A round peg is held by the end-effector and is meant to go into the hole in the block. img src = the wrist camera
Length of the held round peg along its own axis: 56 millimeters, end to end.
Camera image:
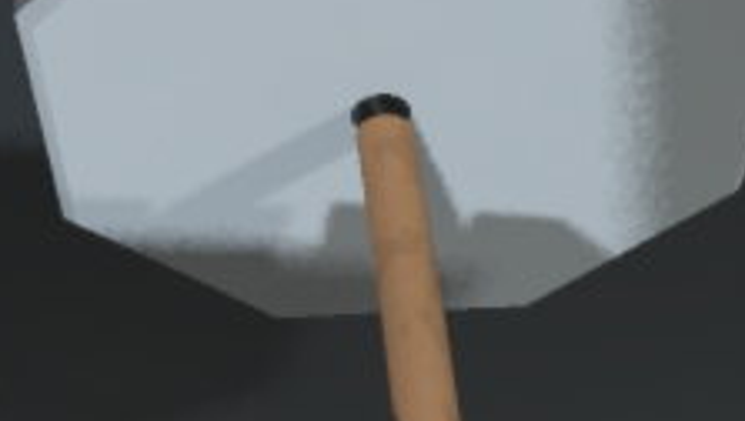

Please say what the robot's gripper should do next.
It's lined up and straight, so push it straight in.
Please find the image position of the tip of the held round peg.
(384, 134)
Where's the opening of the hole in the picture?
(380, 114)
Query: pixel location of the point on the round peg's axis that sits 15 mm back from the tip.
(407, 282)
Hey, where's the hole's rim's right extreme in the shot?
(411, 110)
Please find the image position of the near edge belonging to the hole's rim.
(377, 94)
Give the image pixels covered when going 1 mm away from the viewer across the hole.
7.9
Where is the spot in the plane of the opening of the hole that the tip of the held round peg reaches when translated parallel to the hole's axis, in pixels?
(381, 114)
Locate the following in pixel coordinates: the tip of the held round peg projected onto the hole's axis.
(384, 134)
